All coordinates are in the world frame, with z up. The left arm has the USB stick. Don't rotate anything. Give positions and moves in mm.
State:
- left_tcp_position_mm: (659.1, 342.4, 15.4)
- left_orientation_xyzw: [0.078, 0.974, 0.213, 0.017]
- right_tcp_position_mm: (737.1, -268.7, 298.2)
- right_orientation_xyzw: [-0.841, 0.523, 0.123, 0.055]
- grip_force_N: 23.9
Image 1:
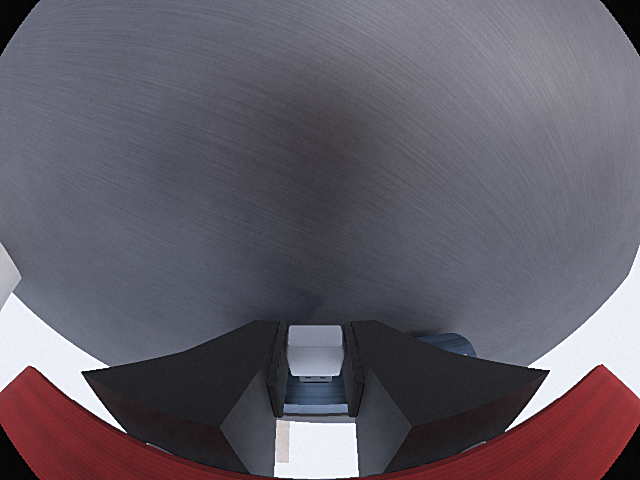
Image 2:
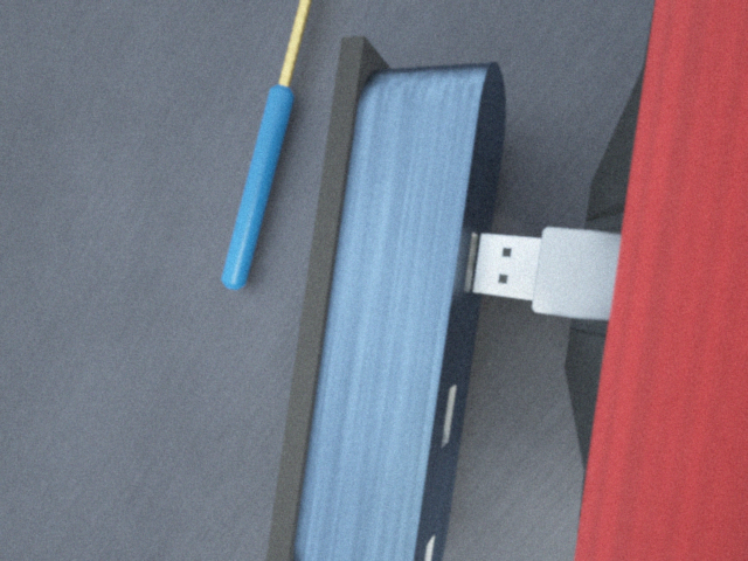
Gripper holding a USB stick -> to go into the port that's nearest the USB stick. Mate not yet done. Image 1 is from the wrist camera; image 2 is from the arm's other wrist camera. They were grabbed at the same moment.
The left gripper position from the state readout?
(659.1, 342.4, 15.4)
